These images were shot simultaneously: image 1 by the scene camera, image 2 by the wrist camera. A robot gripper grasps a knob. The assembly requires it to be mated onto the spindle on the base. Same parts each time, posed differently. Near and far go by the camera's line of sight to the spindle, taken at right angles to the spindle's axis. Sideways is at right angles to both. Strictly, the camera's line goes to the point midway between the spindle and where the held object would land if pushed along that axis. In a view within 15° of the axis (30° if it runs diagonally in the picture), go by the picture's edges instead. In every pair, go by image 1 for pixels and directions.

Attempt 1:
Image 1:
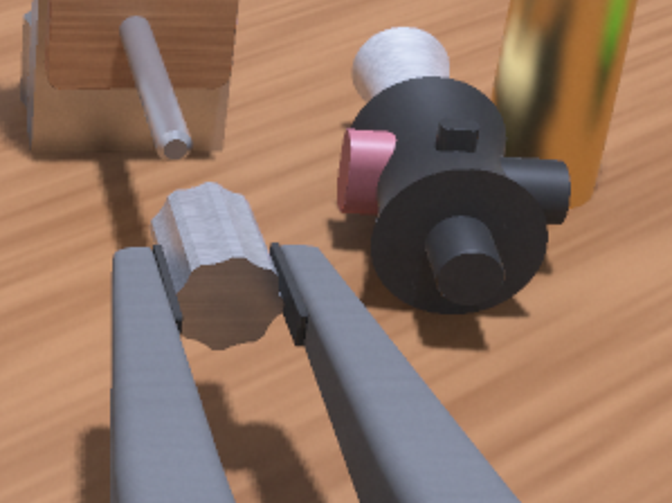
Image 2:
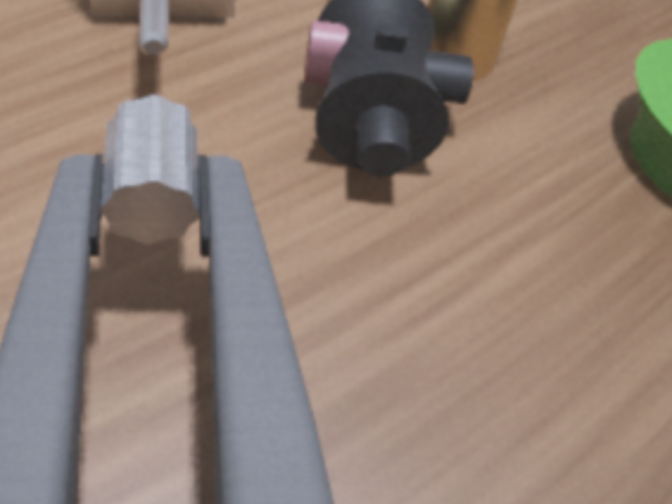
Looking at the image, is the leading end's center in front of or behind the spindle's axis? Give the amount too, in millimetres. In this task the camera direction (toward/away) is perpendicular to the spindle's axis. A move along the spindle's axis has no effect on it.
0.0 mm
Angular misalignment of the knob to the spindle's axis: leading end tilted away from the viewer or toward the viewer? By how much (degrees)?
0 degrees
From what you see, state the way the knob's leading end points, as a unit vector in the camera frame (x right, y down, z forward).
[-0.08, -0.44, 0.89]

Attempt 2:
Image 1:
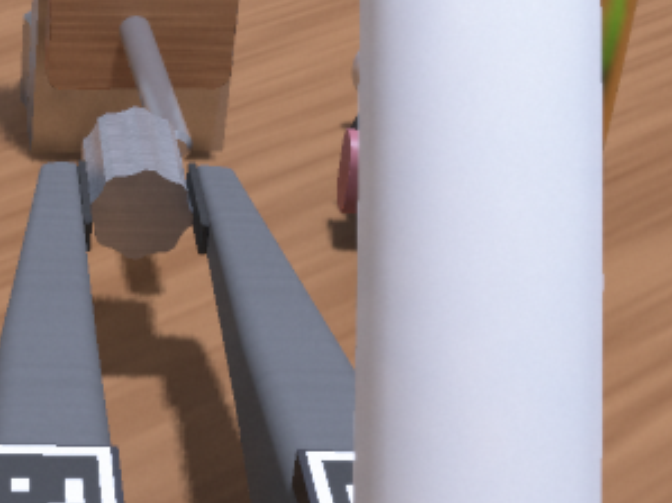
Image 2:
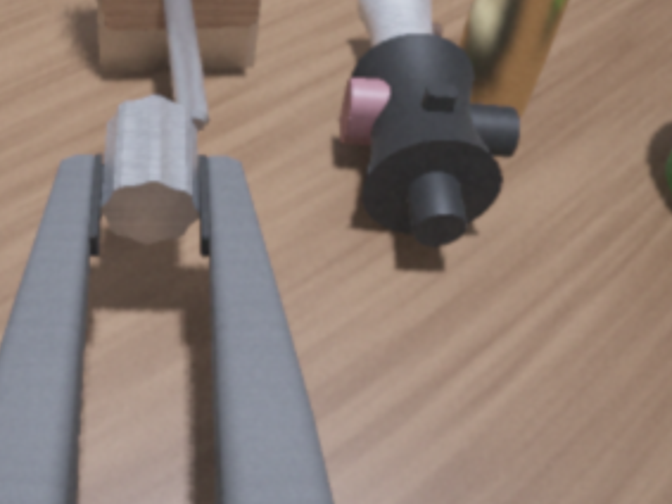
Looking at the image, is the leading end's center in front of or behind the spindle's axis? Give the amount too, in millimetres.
In front, 3.4 mm
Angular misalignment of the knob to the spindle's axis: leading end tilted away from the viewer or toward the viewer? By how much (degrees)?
Away, 1 degree
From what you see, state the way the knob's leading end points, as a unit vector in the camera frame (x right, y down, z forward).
[-0.01, -0.44, 0.90]

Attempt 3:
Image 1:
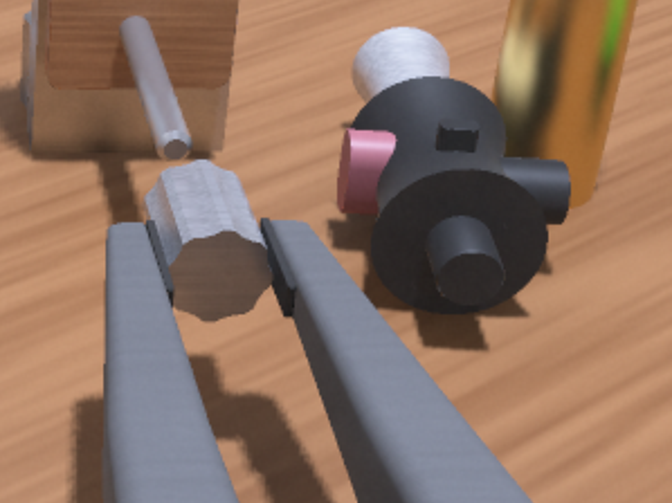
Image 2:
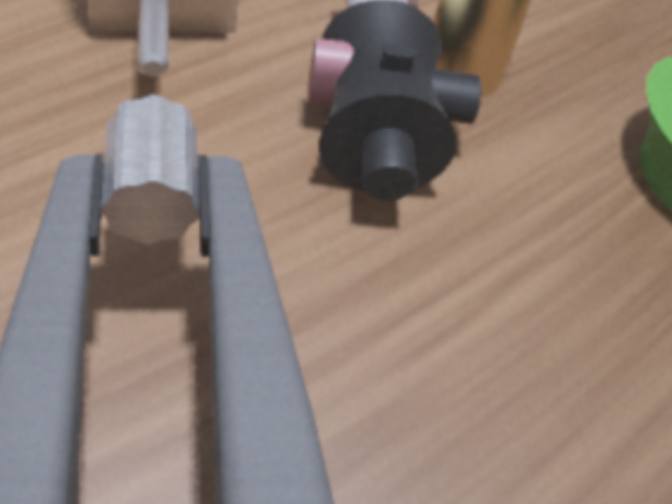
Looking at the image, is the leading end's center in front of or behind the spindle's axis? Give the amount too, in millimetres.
Behind, 0.1 mm
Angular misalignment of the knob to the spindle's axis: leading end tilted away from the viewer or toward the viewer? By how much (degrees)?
0 degrees
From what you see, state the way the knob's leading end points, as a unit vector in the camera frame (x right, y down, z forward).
[-0.08, -0.44, 0.89]

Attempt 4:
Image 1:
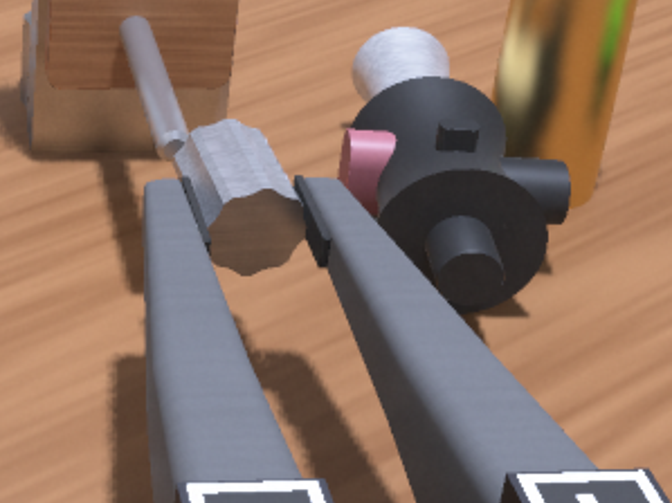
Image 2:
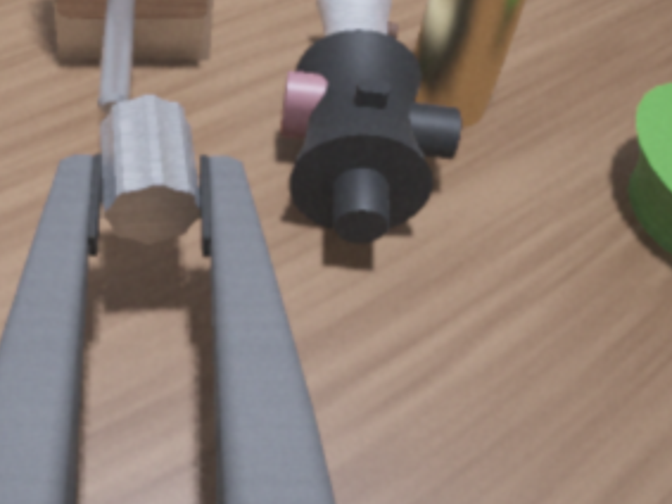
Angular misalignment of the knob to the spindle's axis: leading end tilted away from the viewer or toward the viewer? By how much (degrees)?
Toward, 4 degrees
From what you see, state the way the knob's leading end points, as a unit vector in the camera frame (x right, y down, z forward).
[-0.16, -0.48, 0.86]
